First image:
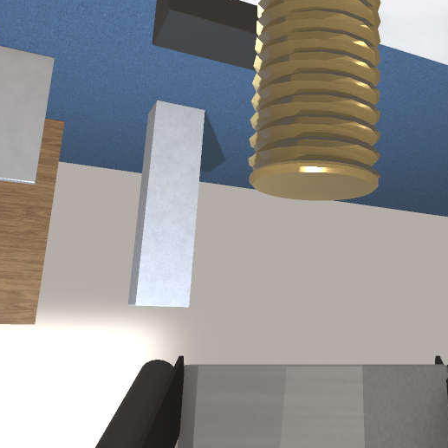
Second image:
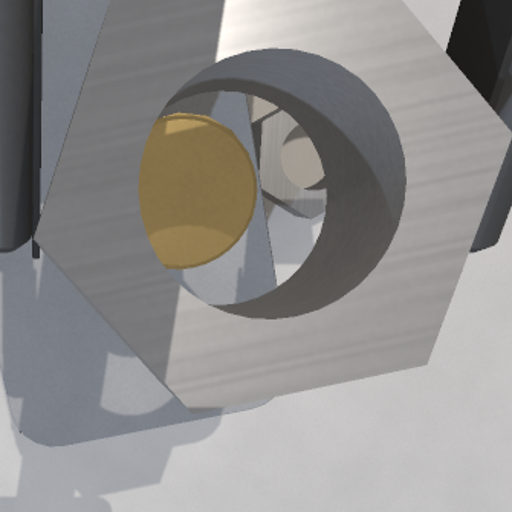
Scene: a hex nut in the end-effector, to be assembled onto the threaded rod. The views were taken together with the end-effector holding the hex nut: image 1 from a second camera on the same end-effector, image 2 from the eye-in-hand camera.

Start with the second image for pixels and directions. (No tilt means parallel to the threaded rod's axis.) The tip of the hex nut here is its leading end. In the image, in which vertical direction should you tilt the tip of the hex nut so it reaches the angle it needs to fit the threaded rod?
Up
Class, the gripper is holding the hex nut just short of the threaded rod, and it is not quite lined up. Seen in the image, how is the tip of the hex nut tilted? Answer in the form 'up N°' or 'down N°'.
down 5°
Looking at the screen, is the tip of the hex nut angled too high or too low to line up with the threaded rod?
Too low
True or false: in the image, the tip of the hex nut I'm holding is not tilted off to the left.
False
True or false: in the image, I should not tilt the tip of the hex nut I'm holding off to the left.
True
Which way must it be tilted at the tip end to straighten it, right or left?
right
